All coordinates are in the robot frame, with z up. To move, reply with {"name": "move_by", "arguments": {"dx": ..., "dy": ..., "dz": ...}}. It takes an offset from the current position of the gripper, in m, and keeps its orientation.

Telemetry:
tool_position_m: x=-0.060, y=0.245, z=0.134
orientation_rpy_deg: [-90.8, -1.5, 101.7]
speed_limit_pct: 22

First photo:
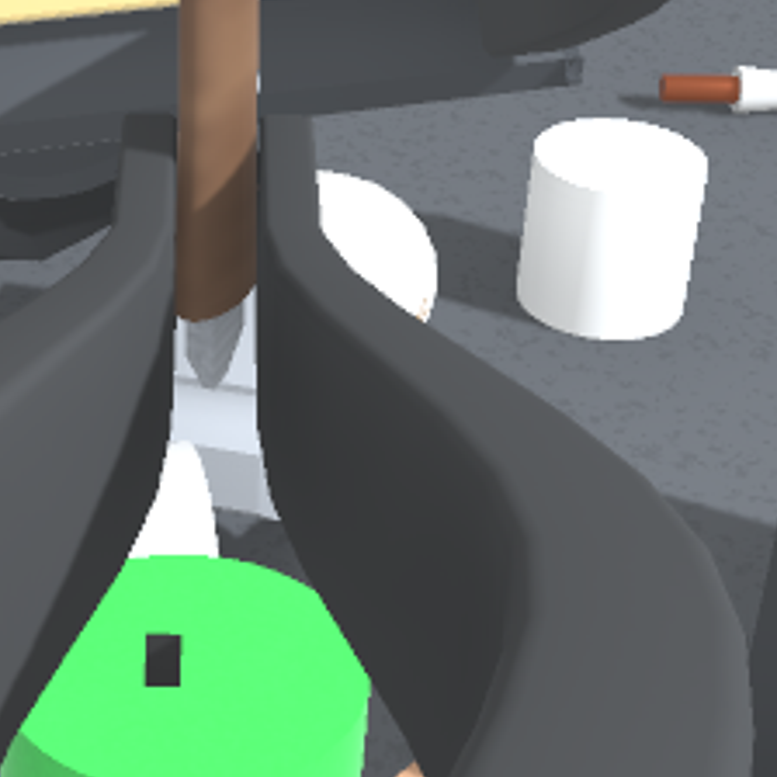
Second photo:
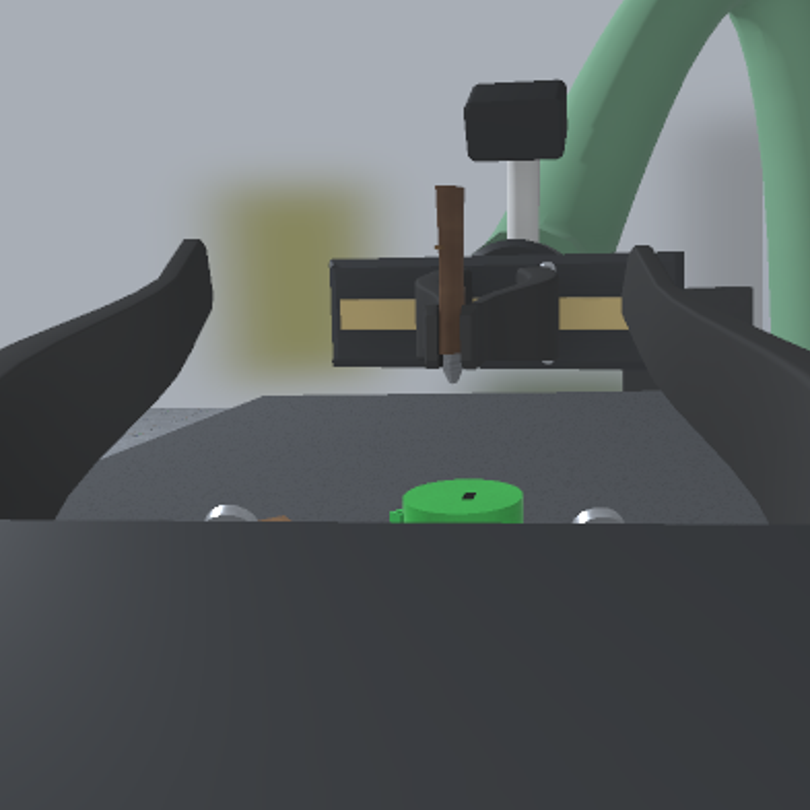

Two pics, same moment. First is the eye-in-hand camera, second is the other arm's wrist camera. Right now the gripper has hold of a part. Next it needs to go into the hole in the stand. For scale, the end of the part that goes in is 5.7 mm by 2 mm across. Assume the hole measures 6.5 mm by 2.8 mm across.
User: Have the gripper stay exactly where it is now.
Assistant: {"name": "move_by", "arguments": {"dx": 0.000, "dy": 0.000, "dz": 0.000}}
